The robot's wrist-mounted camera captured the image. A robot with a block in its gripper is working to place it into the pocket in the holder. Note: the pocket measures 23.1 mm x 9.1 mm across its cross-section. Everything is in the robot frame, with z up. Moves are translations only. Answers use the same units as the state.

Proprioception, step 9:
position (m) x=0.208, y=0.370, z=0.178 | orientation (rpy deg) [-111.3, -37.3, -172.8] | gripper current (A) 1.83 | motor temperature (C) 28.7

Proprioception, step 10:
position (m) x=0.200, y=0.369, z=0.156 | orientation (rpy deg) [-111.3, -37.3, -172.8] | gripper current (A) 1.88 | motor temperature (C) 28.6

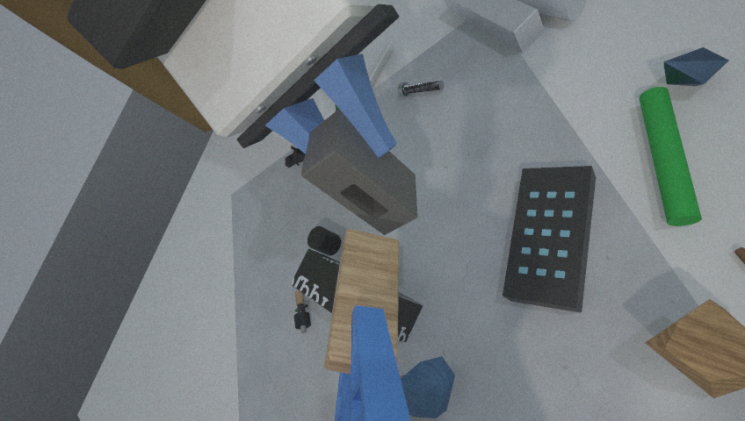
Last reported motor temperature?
28.6 C

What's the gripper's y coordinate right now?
0.369 m
